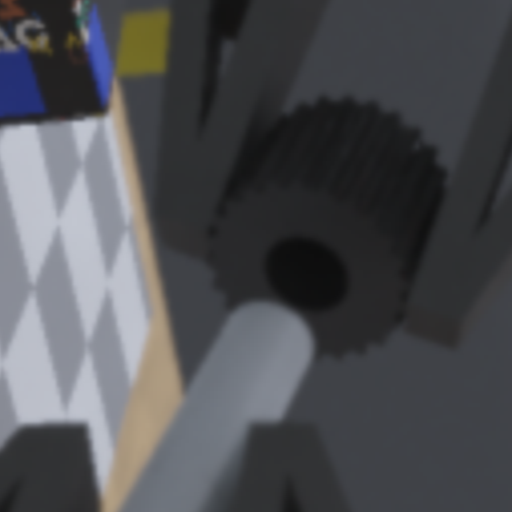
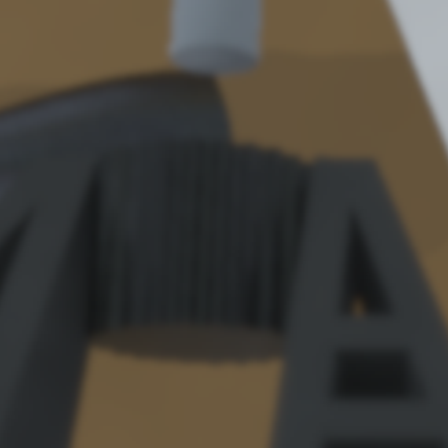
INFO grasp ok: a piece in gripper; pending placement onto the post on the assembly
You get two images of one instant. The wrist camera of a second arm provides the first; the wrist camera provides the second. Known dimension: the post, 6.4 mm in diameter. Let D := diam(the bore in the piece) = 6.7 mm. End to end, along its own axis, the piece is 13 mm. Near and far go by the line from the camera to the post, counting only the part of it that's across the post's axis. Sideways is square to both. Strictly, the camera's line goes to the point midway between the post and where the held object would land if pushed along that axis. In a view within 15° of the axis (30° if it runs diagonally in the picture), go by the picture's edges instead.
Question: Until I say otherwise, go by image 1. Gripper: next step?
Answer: It's lined up and straight, so push it straight on.
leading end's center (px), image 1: (306, 274)
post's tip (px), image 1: (270, 339)
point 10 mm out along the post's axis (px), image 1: (312, 263)
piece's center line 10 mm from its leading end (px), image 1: (344, 204)
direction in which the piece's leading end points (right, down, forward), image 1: [-0.24, 0.64, -0.73]
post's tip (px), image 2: (214, 60)
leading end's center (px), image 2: (209, 170)
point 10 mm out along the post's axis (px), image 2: (208, 190)
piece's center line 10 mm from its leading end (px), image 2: (203, 304)
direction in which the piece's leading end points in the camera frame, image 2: [0.00, -0.97, 0.23]
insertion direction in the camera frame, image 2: [0.01, -0.97, 0.23]
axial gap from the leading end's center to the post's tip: 8 mm
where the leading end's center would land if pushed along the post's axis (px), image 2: (214, 60)
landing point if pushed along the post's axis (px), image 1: (270, 339)
